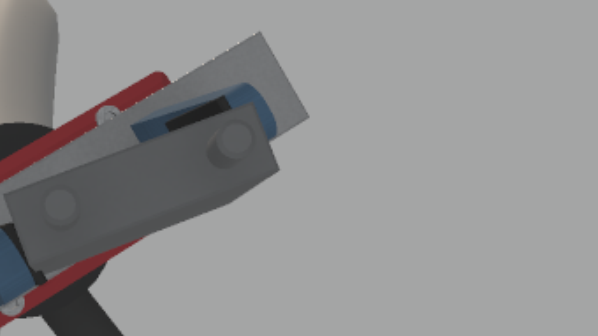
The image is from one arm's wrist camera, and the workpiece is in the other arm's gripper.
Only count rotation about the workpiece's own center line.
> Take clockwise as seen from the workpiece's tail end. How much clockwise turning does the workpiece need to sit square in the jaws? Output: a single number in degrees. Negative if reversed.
+11.2

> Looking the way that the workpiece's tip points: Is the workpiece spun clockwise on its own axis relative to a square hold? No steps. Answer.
No

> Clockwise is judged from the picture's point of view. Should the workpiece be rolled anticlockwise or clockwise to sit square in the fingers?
Anticlockwise
